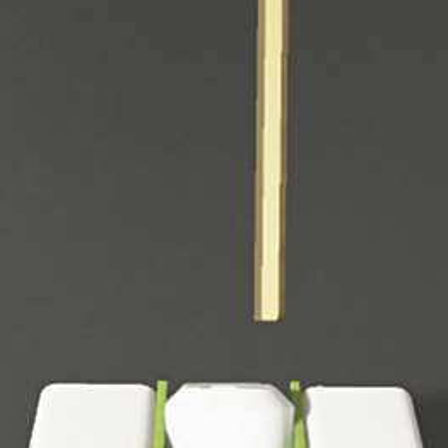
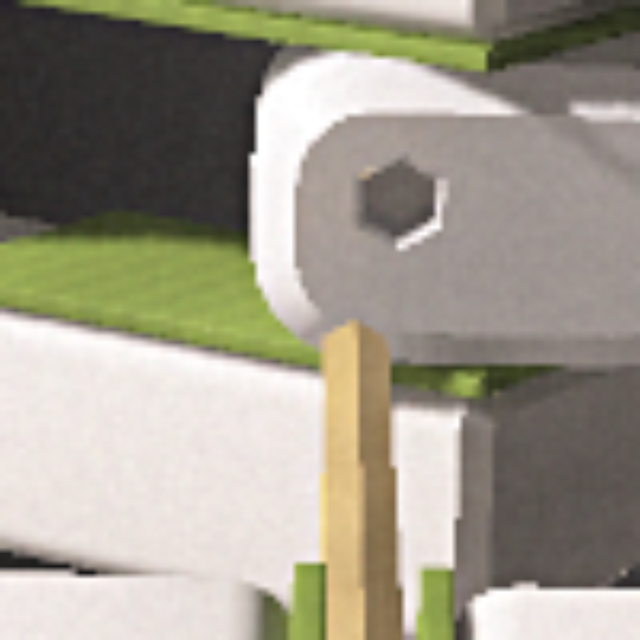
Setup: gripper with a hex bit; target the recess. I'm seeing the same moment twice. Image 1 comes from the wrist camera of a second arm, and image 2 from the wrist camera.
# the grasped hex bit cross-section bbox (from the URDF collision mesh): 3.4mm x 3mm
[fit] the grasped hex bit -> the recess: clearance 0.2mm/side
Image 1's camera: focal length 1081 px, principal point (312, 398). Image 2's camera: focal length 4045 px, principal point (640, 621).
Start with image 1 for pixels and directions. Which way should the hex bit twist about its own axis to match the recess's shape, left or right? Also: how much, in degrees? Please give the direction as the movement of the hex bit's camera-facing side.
1° right
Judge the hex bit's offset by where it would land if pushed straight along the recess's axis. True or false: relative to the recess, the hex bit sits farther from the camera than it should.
False
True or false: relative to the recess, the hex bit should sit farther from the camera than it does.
True
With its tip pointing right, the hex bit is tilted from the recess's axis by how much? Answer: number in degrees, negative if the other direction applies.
0
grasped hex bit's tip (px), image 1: (269, 320)
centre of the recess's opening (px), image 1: (220, 387)
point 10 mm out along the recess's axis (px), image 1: (221, 301)
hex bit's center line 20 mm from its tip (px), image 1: (271, 144)
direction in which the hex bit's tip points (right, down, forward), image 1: [-0.01, 1.00, 0.05]
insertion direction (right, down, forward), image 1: [-0.01, 1.00, 0.05]
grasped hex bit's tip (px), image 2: (355, 354)
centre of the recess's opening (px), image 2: (399, 201)
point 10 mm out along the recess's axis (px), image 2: (402, 251)
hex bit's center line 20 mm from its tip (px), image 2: (358, 481)
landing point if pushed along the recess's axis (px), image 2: (354, 312)
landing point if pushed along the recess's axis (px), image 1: (268, 389)
